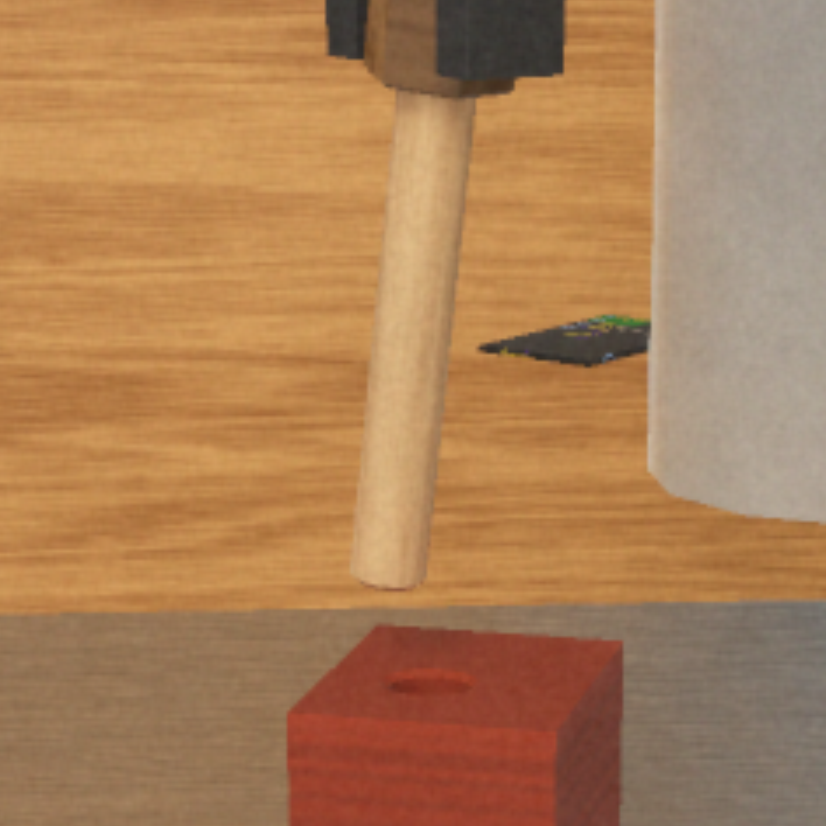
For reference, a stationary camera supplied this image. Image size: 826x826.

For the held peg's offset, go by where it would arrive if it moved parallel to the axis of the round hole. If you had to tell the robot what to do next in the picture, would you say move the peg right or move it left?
I'd say move it right.

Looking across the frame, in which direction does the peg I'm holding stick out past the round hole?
To the left.

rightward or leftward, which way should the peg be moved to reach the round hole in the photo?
rightward

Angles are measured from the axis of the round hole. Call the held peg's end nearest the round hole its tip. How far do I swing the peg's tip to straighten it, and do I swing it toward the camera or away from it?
6°, toward the camera

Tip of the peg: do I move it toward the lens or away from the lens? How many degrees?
Toward the lens, 6°

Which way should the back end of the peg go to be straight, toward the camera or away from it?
Away from the camera, by 6°.

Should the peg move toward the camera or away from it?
toward

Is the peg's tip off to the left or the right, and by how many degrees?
The left, 6°
